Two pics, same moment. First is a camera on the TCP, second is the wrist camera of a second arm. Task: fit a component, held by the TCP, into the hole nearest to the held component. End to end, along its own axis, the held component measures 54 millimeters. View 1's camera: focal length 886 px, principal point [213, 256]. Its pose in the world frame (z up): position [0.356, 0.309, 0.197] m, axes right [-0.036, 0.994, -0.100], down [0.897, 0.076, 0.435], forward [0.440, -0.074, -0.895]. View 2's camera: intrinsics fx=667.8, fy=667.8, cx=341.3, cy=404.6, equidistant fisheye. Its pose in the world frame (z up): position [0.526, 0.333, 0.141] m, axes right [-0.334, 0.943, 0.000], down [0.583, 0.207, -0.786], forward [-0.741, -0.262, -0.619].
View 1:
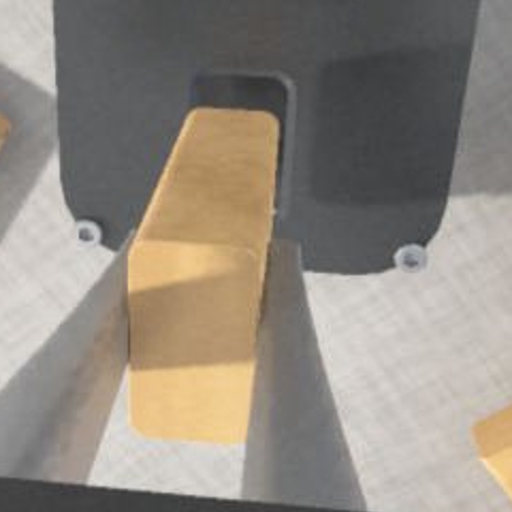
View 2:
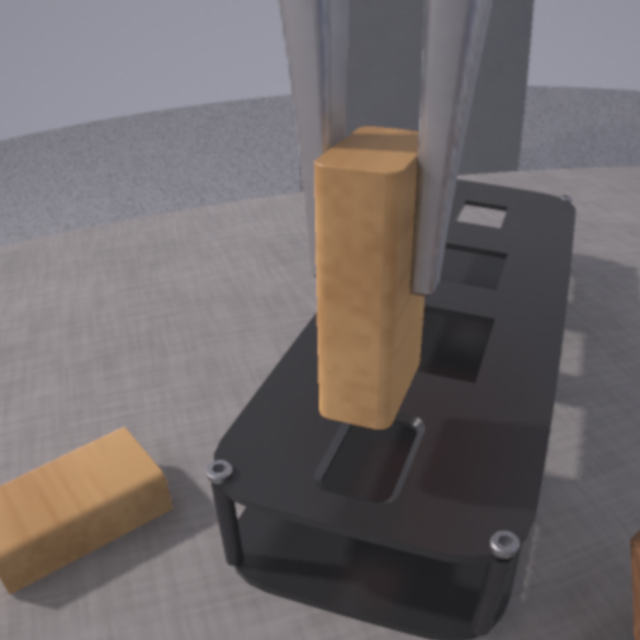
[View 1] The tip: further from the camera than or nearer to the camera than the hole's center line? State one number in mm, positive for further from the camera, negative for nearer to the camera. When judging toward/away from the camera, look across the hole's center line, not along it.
0.0
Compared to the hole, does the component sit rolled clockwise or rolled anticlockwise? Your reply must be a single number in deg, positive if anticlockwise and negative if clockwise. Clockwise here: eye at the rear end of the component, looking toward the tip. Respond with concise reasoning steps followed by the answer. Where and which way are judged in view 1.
Across its tip, its midline runs from [185, 183] to [274, 190]
Matched to the hole, that would run from [185, 183] to [274, 190]
So it's rolled about 0°
Answer: 0
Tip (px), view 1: [229, 187]
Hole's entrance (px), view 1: [240, 151]
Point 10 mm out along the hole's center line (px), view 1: [236, 169]
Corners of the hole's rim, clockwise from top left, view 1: [199, 74], [289, 80], [278, 223], [195, 217]
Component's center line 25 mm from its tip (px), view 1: [215, 248]
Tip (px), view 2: [372, 385]
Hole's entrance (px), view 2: [371, 451]
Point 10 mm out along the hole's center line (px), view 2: [373, 418]
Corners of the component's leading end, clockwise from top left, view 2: [358, 346], [421, 358], [388, 432], [315, 416]
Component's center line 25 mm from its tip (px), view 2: [375, 285]
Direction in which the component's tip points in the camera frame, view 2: [0.00, 0.79, 0.62]
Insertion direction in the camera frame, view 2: [0.00, 0.79, 0.62]
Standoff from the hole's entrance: 19.1 mm
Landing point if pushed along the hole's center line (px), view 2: [369, 450]
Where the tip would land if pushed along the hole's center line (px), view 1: [237, 151]
